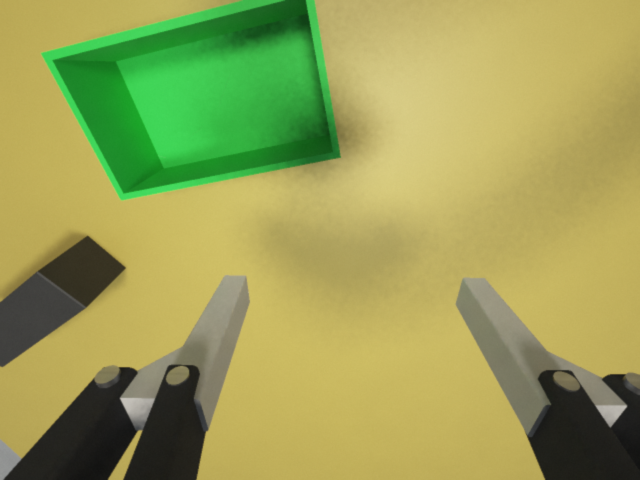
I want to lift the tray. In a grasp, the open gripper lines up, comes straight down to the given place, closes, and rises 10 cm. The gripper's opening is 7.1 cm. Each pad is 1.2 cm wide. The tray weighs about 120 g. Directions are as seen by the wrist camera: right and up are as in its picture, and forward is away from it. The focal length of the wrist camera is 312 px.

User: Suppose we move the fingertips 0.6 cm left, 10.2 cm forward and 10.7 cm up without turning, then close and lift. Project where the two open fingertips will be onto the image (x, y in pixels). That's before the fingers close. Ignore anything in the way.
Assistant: (274, 103) and (381, 104)

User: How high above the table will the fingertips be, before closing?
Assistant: 1.9 cm

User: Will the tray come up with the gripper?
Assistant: Yes
